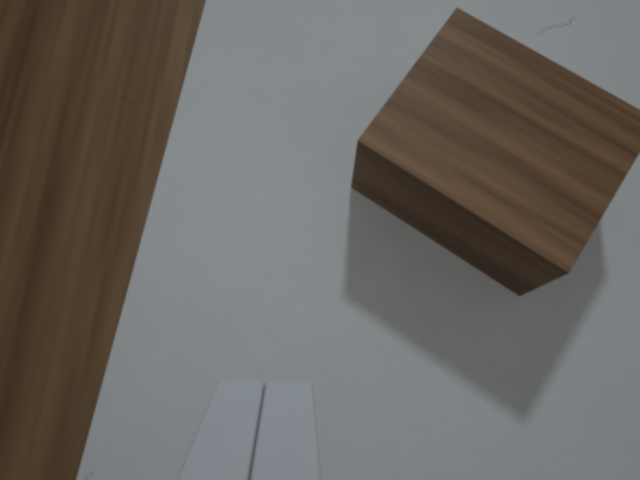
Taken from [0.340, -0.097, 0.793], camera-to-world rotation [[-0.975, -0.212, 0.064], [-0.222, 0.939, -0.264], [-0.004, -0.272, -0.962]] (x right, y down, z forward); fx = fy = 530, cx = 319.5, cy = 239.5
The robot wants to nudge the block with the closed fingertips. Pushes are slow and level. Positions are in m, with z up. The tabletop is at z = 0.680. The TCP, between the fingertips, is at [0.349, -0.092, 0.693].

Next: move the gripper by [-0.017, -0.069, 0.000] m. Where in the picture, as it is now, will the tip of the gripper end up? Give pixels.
[424, 93]

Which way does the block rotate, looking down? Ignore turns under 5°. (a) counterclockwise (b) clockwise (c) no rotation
b

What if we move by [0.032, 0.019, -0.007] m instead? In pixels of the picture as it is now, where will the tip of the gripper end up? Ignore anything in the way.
[79, 475]
